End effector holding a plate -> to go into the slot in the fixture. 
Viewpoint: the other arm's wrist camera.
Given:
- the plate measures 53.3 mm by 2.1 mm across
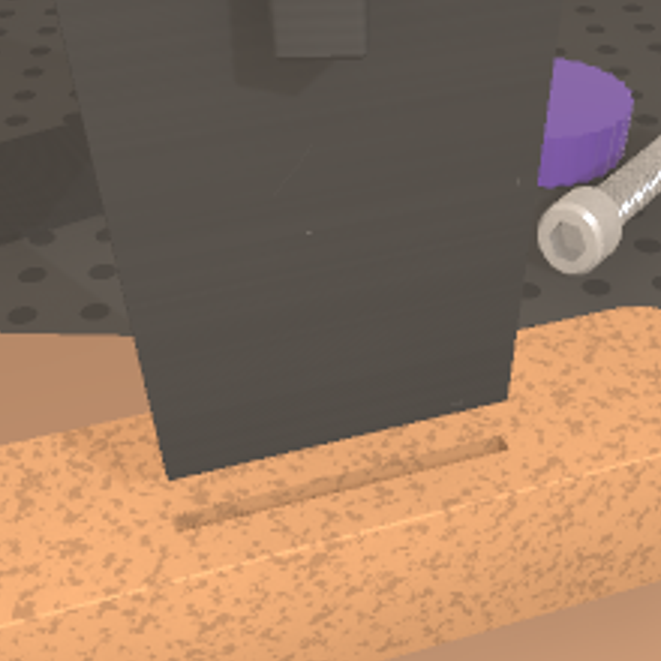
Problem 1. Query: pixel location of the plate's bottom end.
(342, 436)
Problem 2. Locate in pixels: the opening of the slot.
(345, 481)
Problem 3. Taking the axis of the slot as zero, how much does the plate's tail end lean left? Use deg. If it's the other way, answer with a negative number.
0
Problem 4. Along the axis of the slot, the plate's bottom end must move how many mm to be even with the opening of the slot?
9.1 mm
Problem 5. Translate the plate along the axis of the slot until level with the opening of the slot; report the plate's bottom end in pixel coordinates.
(343, 481)
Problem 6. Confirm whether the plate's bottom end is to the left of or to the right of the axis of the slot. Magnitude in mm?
Left, 0.3 mm
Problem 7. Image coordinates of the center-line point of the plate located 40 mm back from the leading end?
(332, 169)
